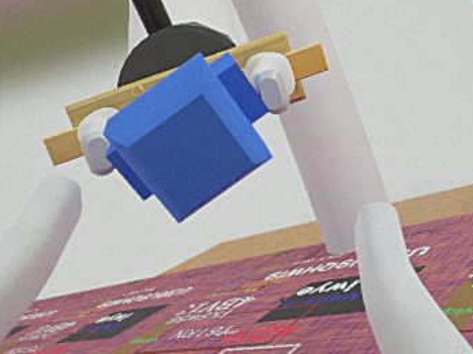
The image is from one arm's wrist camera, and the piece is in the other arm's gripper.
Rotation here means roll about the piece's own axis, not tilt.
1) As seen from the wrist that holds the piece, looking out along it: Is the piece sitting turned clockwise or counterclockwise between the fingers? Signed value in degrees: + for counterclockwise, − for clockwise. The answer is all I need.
-17
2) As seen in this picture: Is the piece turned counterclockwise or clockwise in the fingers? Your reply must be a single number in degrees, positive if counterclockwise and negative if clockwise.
+17
